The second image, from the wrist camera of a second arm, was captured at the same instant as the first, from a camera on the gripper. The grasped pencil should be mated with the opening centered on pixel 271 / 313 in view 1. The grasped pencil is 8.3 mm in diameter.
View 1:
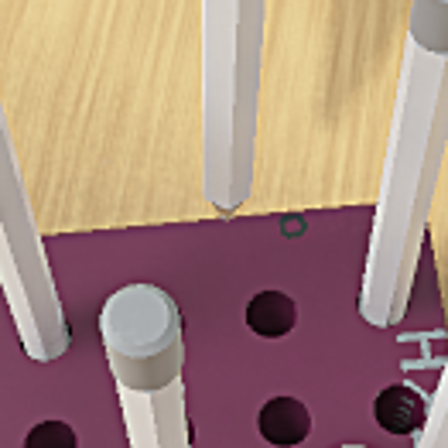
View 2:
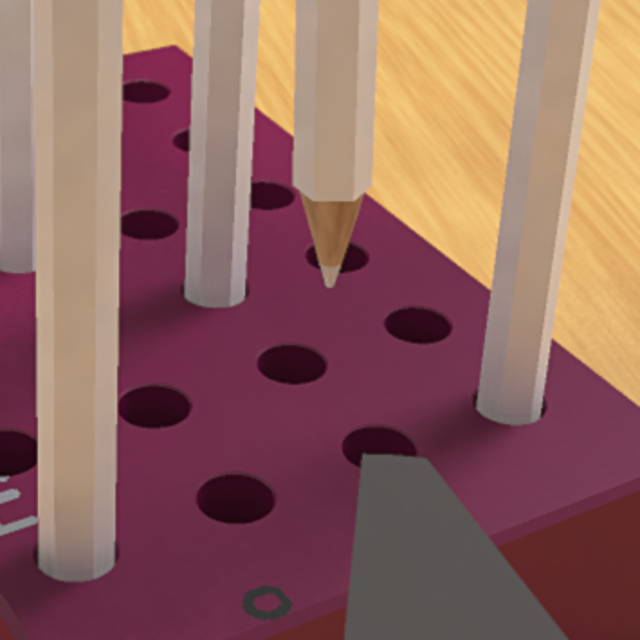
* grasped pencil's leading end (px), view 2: (329, 285)
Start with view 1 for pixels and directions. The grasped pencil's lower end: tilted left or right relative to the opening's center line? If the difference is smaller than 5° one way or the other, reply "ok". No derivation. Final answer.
ok
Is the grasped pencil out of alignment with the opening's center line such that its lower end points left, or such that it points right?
left
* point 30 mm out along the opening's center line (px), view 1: (274, 241)
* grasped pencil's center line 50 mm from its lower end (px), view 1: (231, 63)
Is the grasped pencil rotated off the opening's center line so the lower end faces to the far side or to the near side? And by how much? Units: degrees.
far side, 2°
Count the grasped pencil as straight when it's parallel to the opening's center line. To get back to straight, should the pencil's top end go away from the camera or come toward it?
Away
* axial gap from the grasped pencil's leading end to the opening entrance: 29.6 mm
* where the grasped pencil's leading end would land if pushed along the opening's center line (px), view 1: (227, 290)
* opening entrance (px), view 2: (235, 497)
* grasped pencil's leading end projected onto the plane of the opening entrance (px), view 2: (312, 503)
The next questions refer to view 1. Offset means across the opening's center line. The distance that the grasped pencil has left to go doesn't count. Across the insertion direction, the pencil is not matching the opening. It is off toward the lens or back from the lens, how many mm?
Back from the lens, 4.4 mm.
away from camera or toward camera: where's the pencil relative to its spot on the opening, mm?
away from camera, 4.4 mm
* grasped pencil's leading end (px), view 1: (225, 217)
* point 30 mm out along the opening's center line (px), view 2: (247, 275)
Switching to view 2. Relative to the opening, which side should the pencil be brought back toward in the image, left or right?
Left
